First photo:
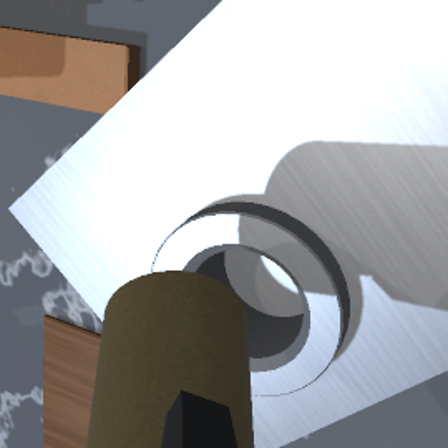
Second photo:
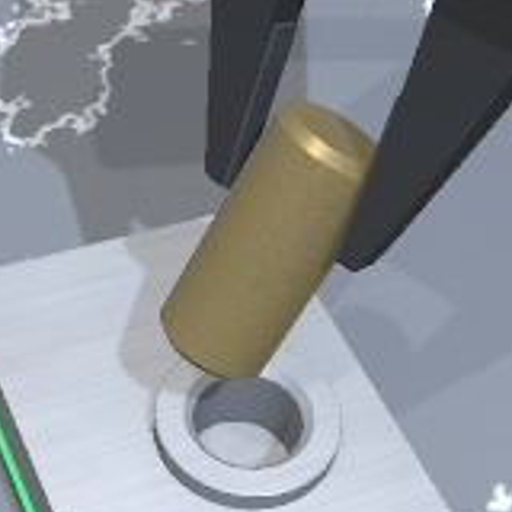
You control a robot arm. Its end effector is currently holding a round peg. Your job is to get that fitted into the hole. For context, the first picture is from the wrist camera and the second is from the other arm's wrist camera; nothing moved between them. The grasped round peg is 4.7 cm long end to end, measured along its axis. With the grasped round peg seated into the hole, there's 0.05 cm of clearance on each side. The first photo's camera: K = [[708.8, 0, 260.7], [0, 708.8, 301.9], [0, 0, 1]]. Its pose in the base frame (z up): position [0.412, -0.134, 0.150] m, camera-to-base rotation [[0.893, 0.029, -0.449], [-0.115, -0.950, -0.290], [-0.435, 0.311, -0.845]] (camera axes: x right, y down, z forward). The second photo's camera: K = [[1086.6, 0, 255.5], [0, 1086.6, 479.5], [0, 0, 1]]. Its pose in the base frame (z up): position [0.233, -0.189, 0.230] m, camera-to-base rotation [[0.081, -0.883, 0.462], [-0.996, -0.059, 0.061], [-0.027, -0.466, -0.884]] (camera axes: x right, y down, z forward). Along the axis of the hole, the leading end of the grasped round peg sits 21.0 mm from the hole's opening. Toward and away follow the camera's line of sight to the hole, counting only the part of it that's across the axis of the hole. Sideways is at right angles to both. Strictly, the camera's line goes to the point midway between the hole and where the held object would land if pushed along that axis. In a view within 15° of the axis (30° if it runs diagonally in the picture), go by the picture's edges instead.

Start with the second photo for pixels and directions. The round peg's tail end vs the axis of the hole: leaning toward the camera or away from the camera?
away

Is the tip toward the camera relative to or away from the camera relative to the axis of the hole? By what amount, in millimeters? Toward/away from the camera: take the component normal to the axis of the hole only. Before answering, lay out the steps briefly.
The second photo: tip at (208, 346), hole at (249, 413)
The first photo: tip at (176, 313), hole at (241, 310)
Let g be the gap along the axis, d the offset away from the second photo's camera, and s the offset to the right in the second photo
s ≈ -10.2 mm
In the second photo it looks 10.9 mm out along the axis: 0.58 g + 0.81 d + 0.03 s = 10.9
In the first photo it looks 6.7 mm out along the axis: 0.58 g - 0.54 d + 0.61 s = 6.7
Solving: g = 21.1 mm, d = -1.3 mm
=> 1.3 mm toward

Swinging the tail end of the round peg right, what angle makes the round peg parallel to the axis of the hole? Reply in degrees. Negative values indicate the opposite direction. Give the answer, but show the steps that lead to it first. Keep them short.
Tip at (208, 346)
30 mm back along its center line: (288, 217)
If it were straight, that would be at (223, 232)
The difference has a component of 61.7 px right
At about 5.92 px/mm, that's 61.7 / 5.92 = 10.4 mm
Its tail end leans asin(10.4 / 30) = 20° that way, so its tip points left
=> -20
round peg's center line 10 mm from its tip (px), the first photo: (174, 361)
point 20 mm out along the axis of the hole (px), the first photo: (197, 365)
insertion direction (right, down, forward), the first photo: [0.34, -0.44, 0.83]
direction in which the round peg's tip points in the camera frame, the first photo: [-0.05, -0.71, 0.70]
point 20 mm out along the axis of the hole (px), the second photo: (261, 353)
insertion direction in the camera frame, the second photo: [-0.12, 0.52, 0.84]
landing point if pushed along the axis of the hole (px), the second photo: (199, 410)
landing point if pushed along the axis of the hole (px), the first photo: (226, 260)

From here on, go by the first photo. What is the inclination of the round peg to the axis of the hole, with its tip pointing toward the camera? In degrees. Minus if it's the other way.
1

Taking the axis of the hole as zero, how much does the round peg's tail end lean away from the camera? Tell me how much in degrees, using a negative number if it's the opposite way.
1

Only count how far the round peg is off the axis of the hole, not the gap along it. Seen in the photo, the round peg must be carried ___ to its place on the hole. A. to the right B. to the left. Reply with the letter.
A

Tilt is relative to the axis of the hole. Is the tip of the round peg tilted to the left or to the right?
The tip is tilted to the left.

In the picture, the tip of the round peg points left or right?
left
